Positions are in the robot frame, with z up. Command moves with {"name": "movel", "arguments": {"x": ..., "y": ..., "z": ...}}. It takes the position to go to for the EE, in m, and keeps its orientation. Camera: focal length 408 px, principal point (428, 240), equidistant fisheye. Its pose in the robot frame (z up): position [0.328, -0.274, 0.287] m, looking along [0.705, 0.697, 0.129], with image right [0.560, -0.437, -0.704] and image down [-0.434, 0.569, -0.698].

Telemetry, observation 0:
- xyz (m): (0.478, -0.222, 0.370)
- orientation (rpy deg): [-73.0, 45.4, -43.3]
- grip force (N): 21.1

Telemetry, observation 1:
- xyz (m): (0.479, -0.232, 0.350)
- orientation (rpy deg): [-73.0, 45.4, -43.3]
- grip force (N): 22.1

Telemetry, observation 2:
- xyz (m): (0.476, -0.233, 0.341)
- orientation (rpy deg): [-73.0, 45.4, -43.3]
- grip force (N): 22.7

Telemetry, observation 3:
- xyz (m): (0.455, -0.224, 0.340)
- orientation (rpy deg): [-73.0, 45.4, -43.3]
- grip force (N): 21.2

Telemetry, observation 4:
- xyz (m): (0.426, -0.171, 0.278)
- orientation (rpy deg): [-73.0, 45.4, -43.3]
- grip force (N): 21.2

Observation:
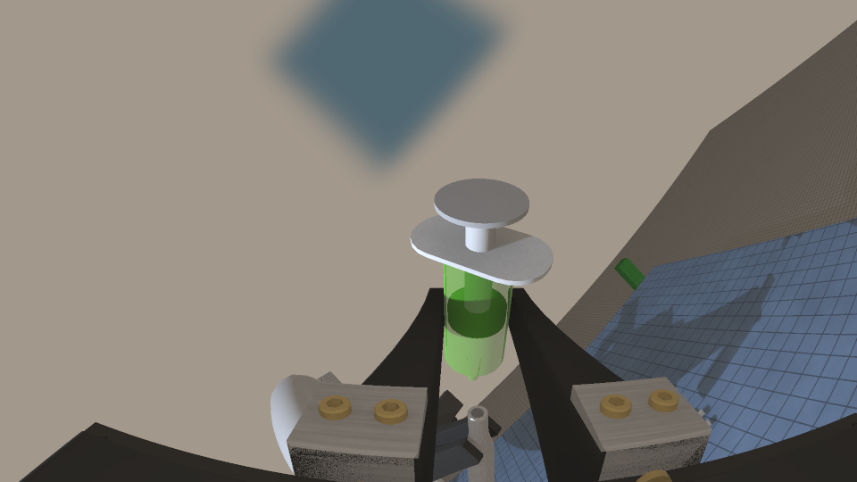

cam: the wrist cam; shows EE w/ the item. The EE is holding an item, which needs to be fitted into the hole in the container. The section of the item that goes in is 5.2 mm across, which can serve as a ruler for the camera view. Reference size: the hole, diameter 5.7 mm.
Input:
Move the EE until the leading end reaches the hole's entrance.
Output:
{"name": "movel", "arguments": {"x": 0.423, "y": -0.158, "z": 0.264}}
